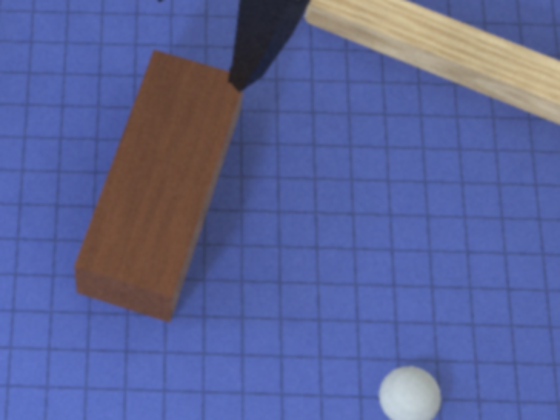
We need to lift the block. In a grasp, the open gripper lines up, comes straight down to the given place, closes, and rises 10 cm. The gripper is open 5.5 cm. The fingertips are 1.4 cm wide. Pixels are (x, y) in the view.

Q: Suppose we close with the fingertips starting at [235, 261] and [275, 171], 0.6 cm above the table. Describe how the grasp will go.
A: The fingers miss it, and close on air.
